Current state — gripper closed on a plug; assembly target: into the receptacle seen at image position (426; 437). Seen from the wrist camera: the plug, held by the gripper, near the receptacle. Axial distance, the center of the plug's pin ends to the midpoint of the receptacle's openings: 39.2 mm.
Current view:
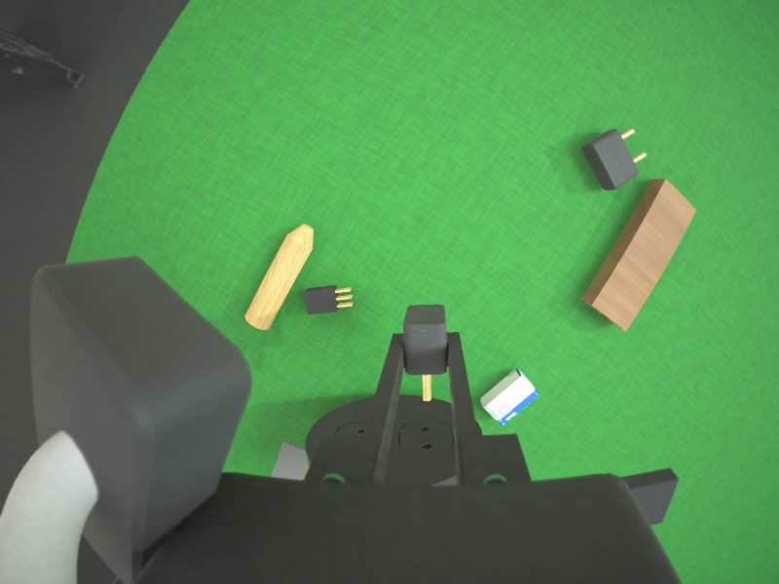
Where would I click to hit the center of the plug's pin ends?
(427, 391)

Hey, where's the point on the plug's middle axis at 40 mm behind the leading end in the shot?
(425, 317)

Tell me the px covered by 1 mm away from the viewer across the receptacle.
0.9

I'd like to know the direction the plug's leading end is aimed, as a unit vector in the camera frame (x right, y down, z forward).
[0.05, 0.98, 0.21]

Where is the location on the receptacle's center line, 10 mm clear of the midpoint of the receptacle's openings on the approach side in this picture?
(425, 423)

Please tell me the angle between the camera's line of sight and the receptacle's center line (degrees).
57 degrees

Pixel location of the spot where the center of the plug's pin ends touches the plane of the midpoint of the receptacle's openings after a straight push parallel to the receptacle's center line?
(428, 452)

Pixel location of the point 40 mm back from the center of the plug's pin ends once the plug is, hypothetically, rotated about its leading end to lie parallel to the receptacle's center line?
(425, 317)

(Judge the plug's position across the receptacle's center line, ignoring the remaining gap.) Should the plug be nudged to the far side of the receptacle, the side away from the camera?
Yes

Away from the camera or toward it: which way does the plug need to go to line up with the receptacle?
away

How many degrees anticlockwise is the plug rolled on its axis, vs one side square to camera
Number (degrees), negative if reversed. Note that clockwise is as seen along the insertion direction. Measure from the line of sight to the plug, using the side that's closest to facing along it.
-2

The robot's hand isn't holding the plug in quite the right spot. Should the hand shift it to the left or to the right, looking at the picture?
It should shift it to the left.

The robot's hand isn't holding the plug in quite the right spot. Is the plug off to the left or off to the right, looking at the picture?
It's off to the right.

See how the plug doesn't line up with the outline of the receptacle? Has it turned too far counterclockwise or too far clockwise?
clockwise

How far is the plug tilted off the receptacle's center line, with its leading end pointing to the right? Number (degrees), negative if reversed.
0

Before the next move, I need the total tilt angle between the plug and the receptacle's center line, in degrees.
0 degrees
